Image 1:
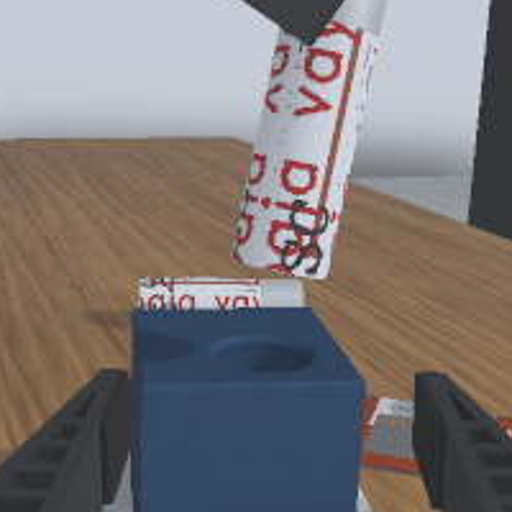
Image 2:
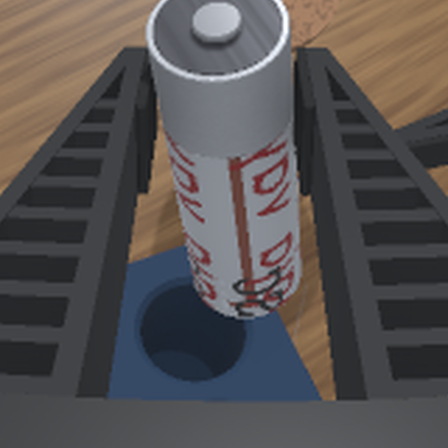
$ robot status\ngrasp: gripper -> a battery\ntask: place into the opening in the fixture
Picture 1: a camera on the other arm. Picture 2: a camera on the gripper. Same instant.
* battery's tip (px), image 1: [278, 269]
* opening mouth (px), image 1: [262, 352]
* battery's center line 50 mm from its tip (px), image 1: [327, 39]
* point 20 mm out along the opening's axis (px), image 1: [266, 268]
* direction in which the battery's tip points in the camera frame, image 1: [-0.20, 0.98, 0.07]
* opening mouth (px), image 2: [194, 330]
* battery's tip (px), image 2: [247, 271]
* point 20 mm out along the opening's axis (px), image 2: [206, 294]
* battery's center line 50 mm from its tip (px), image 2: [227, 112]
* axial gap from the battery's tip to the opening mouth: 22.3 mm
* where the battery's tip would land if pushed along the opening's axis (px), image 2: [230, 312]
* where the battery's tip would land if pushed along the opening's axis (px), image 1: [273, 366]

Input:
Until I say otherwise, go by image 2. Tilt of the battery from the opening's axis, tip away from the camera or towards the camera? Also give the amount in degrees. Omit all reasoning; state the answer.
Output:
towards, 3 degrees

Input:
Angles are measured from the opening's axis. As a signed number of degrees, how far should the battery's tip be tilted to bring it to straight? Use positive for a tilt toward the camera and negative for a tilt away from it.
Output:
-3°

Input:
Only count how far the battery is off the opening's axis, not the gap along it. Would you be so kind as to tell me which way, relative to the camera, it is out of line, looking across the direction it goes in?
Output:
Away from the camera

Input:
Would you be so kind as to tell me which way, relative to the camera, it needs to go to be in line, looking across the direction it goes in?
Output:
Toward the camera

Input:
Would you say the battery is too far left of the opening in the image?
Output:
No

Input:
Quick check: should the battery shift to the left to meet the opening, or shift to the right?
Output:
It should shift to the left.
